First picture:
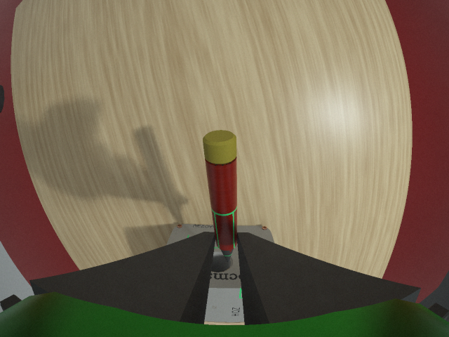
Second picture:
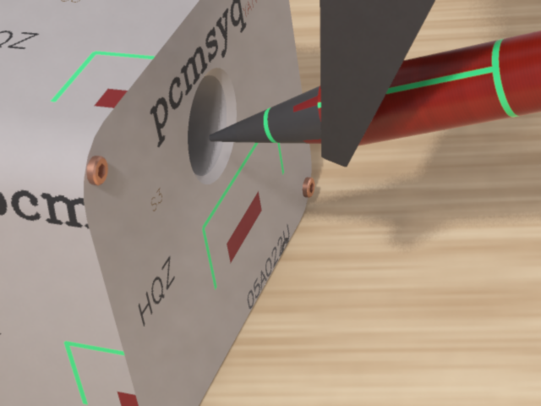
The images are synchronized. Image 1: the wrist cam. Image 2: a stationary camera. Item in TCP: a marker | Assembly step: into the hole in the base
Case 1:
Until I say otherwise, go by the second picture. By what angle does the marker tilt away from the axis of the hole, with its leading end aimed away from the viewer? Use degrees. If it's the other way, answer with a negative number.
8.1
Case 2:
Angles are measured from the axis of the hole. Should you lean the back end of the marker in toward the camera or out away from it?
away
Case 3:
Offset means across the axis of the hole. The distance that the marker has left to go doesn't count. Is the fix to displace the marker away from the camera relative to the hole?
Yes
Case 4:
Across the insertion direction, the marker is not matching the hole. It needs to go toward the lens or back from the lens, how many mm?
Back from the lens, 7.8 mm.
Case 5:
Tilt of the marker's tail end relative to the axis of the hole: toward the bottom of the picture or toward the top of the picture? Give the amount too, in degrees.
Up, 15.2°
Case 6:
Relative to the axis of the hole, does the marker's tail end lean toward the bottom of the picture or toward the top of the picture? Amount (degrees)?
Up, 15.2°
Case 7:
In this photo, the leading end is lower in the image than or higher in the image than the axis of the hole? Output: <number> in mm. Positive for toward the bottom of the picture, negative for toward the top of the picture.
2.3
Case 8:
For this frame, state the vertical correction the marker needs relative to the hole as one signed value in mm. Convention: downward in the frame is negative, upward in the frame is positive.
+2.3 mm
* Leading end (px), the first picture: x=227, y=261
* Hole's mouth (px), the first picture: x=217, y=261
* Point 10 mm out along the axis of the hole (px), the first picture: x=217, y=252
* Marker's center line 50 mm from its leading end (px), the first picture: x=224, y=217
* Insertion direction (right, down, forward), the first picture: [-0.01, 0.95, 0.30]
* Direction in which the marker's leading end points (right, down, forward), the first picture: [0.05, 0.83, 0.56]
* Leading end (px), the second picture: x=210, y=138
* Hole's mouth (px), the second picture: x=213, y=126
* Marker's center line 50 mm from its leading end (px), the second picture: x=457, y=88
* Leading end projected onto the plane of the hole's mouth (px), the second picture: x=195, y=136
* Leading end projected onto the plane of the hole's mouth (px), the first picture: x=227, y=264
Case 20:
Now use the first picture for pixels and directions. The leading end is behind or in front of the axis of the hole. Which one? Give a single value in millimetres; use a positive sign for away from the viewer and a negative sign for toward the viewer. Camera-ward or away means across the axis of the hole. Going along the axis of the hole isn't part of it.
-3.1
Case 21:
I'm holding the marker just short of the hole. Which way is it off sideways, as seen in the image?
Right.
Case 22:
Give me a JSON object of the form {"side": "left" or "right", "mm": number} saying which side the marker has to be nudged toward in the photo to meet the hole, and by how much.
{"side": "left", "mm": 7.6}
